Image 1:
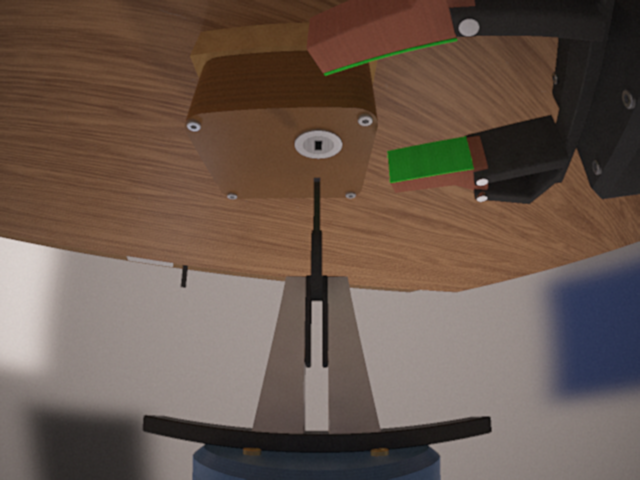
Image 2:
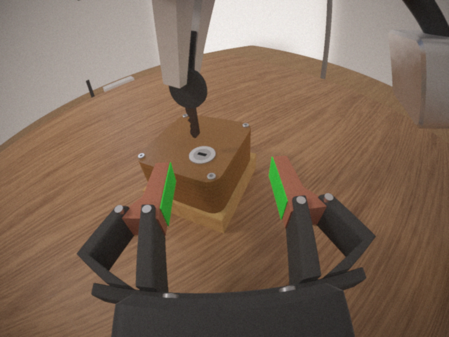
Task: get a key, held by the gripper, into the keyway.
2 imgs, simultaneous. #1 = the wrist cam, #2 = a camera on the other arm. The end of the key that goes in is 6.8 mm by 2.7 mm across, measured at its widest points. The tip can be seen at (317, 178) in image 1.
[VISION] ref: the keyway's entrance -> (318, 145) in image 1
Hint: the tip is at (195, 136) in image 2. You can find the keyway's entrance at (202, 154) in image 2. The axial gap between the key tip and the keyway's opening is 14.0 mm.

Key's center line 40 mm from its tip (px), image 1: (316, 279)
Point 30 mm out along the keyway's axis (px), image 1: (318, 212)
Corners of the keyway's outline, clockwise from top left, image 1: (314, 140), (322, 140), (322, 150), (314, 150)
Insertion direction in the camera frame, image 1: [0.00, -0.95, 0.32]
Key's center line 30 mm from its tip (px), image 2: (188, 96)
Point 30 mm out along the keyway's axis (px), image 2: (195, 117)
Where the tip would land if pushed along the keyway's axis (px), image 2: (198, 152)
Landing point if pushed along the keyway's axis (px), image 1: (317, 150)
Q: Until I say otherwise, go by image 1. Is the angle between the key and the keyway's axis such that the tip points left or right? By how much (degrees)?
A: 0°
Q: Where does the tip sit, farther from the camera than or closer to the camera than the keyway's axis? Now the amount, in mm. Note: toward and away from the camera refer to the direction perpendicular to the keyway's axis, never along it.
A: Farther, 3.3 mm
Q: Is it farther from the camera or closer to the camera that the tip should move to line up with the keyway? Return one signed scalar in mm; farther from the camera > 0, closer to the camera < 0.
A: -3.3
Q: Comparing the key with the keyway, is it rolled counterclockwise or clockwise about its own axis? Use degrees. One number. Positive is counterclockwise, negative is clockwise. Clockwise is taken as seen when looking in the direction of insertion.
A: 0
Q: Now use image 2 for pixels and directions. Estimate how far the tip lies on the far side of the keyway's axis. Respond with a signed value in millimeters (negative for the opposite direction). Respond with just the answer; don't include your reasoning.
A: 2.3
